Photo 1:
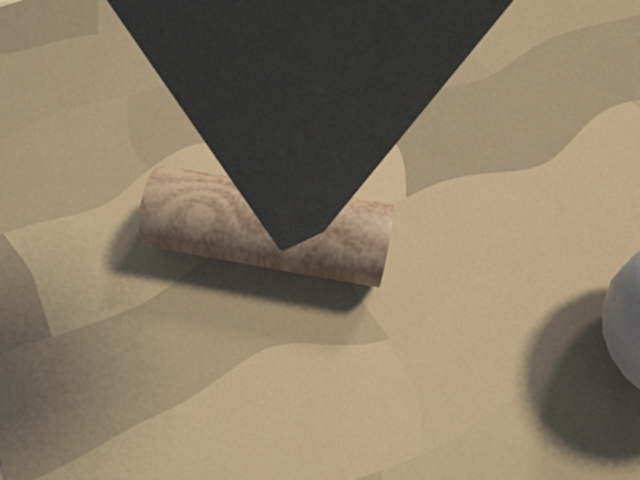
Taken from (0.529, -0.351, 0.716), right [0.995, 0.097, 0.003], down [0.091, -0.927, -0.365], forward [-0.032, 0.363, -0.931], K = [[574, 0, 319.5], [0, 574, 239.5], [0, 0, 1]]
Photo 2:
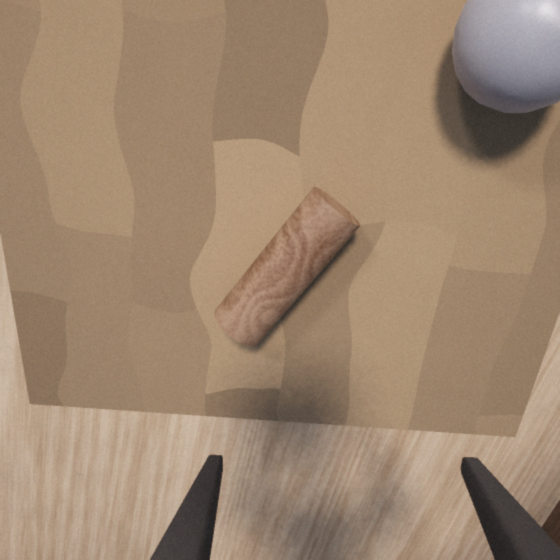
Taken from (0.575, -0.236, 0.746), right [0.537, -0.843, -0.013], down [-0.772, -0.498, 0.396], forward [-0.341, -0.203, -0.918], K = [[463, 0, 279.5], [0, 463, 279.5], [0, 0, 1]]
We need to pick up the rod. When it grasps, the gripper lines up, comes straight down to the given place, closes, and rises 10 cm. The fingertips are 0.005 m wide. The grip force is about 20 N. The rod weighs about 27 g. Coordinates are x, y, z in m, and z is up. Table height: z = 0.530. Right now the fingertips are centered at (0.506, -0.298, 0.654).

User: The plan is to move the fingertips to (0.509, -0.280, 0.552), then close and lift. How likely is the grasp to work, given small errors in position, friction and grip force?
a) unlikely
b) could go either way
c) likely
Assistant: a

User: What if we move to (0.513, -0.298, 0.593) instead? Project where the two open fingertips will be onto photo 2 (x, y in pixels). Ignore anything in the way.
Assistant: (253, 325) and (417, 326)

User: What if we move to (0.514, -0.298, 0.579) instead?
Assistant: (255, 308) and (409, 309)
